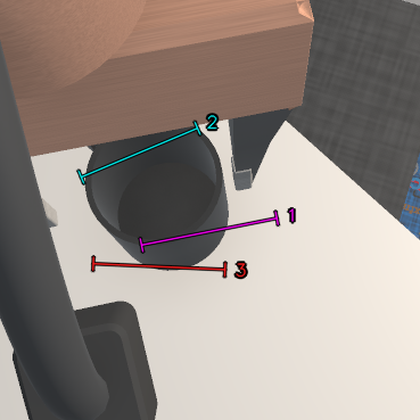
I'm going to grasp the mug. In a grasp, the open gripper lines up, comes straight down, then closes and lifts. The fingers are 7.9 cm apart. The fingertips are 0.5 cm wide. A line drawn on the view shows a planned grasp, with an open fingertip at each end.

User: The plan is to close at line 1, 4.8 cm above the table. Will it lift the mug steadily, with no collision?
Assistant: No.
